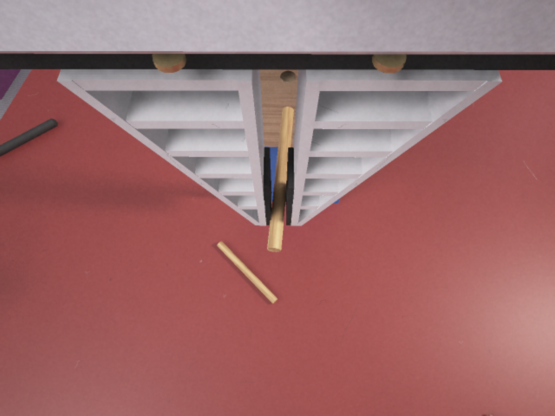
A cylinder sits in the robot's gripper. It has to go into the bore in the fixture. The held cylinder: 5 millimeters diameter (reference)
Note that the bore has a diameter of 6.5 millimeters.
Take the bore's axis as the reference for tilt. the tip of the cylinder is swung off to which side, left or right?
right
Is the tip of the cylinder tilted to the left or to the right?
The tip is tilted to the right.
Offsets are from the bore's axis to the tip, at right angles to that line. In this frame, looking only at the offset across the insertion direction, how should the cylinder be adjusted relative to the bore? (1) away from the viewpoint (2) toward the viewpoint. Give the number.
2
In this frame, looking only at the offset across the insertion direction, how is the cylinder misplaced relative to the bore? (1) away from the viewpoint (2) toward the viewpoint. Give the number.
1
